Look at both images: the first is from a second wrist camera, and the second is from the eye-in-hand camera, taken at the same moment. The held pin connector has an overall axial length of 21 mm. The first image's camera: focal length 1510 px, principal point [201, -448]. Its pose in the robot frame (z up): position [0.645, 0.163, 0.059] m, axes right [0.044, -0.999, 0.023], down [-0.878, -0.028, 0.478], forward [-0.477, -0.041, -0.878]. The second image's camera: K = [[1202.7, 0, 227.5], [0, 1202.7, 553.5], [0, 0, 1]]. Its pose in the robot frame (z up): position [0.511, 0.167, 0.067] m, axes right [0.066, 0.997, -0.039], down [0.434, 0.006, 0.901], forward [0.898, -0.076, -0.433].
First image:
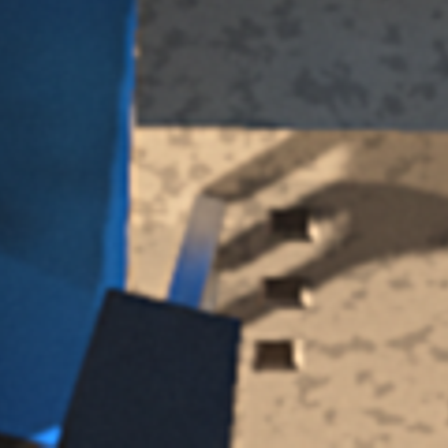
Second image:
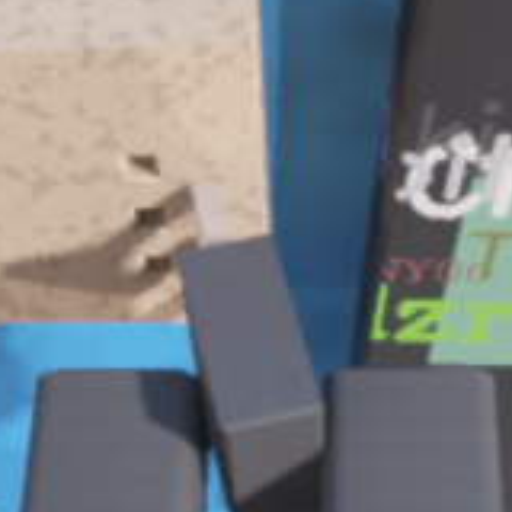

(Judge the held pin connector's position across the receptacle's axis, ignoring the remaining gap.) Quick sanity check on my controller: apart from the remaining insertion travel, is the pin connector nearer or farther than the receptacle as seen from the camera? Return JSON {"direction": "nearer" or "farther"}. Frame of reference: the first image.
{"direction": "nearer"}
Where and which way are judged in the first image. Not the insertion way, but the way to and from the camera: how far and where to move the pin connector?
2.1 mm farther from the camera
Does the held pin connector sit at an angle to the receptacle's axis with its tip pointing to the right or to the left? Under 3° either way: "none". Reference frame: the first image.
Right
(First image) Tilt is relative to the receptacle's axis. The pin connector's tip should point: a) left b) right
a
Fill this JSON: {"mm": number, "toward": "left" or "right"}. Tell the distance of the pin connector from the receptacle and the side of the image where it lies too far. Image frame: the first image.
{"mm": 3.9, "toward": "left"}
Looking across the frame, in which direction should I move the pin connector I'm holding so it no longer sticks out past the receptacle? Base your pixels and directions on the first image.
To the right.
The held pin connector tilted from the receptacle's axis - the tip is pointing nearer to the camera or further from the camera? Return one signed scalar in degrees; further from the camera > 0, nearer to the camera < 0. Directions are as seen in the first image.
1
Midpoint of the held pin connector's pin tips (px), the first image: [205, 276]
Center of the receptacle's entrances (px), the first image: [284, 292]
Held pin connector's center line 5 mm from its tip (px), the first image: [180, 369]
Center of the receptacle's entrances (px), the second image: [149, 221]
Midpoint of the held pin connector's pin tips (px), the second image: [209, 240]
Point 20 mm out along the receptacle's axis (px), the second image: [128, 467]
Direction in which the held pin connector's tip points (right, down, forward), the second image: [-0.21, -0.87, 0.44]
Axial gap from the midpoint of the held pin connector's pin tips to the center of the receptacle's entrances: 0.4 mm
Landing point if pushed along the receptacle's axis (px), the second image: [209, 236]
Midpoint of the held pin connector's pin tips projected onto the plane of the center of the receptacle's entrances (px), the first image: [205, 269]
